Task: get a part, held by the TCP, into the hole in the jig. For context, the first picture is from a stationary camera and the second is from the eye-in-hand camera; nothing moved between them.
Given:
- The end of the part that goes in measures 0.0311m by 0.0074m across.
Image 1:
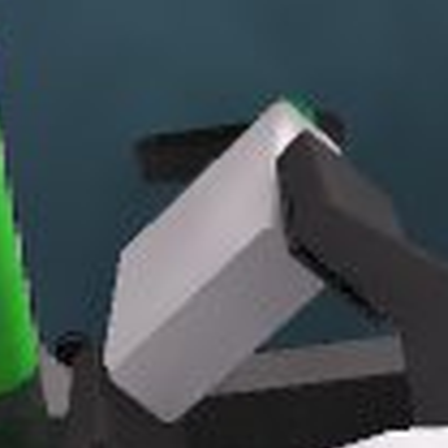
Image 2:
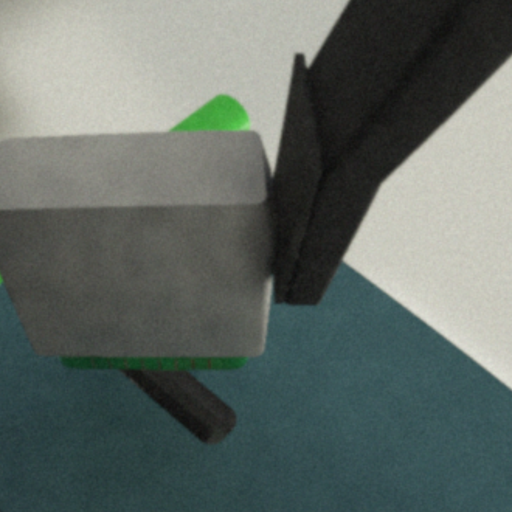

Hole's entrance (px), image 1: (239, 148)
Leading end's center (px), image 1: (232, 175)
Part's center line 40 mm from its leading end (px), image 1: (219, 312)
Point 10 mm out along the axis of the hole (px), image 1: (242, 178)
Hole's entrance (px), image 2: (159, 376)
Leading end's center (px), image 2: (153, 350)
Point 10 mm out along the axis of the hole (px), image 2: (159, 352)
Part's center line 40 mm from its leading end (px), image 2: (127, 190)
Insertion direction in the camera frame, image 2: [0.07, 0.52, 0.85]
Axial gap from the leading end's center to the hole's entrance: 9 mm
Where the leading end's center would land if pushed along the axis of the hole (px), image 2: (153, 371)
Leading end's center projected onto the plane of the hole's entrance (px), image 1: (229, 149)

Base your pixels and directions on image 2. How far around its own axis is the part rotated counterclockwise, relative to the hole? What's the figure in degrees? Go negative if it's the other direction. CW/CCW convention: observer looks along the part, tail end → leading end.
40.5

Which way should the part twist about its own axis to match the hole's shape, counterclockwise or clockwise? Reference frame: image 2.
Clockwise

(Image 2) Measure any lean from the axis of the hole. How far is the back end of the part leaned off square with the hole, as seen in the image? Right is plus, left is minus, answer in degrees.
-3.9°

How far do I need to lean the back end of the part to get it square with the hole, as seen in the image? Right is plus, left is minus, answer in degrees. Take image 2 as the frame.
3.9°

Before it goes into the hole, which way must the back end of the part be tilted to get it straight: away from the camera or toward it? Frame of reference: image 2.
The back end must be tilted 3.5° toward the camera.

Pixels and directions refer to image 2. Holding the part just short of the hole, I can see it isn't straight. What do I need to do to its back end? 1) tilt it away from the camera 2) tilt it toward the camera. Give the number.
2

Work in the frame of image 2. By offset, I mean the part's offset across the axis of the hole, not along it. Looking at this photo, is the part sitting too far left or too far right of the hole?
It's sitting too far left.

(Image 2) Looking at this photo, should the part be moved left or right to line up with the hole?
It should be moved right.
